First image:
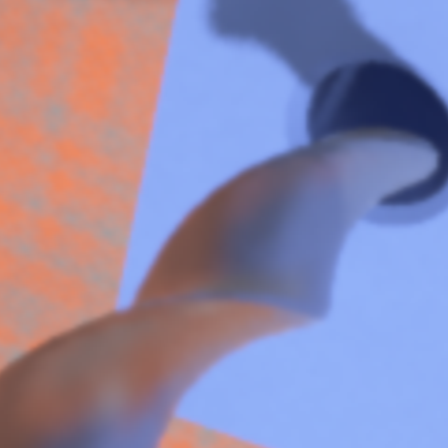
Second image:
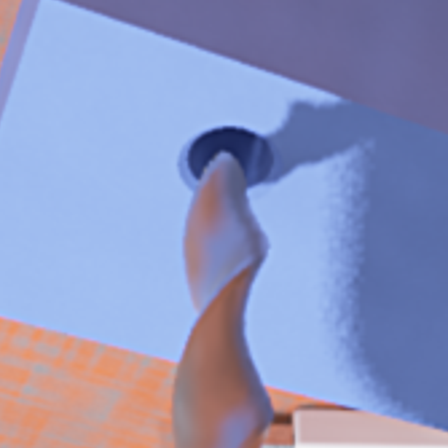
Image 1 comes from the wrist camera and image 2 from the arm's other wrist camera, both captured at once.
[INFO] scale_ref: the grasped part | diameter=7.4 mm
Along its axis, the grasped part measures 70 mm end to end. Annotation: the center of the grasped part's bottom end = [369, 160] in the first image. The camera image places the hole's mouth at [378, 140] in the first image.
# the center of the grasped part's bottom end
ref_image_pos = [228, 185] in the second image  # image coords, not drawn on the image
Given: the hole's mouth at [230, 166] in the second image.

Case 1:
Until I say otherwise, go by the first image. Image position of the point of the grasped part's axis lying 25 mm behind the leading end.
[134, 383]
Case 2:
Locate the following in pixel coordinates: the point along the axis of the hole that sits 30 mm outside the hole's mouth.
[164, 413]
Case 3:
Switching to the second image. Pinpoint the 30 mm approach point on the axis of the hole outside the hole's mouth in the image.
[224, 440]
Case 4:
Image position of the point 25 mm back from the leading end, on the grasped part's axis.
[223, 392]
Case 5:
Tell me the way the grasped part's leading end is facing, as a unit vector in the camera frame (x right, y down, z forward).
[0.00, -0.66, 0.75]
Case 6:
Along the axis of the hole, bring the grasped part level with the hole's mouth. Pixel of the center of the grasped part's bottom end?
[228, 167]
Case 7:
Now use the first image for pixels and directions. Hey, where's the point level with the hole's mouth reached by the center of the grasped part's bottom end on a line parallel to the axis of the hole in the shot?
[382, 143]
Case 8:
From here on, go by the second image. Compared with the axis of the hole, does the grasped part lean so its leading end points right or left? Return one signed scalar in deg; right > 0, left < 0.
0.0
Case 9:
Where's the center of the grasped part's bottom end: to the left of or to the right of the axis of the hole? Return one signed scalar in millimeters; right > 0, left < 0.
-0.1
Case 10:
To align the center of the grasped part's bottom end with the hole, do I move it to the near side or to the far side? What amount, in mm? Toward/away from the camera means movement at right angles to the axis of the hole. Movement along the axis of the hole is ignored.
near side, 0.2 mm
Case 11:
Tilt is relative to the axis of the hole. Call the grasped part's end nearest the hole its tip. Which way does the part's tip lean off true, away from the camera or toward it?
Away
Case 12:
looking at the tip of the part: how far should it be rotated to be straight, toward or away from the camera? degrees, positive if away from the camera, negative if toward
-5.4°
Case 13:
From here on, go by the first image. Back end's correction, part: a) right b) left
a
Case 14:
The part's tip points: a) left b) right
b
